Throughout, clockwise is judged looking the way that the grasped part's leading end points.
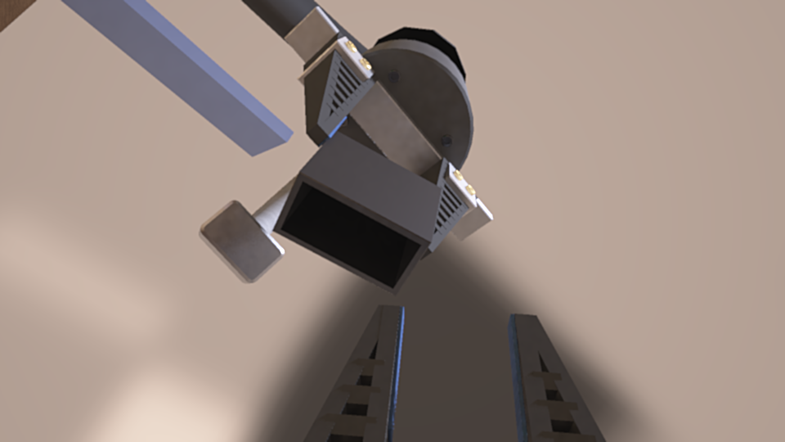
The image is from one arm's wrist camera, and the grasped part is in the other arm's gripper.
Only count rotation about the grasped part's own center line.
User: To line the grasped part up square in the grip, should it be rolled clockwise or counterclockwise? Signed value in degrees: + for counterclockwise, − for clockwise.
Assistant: 21.8

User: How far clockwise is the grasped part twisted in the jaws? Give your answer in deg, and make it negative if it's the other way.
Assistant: 21.8
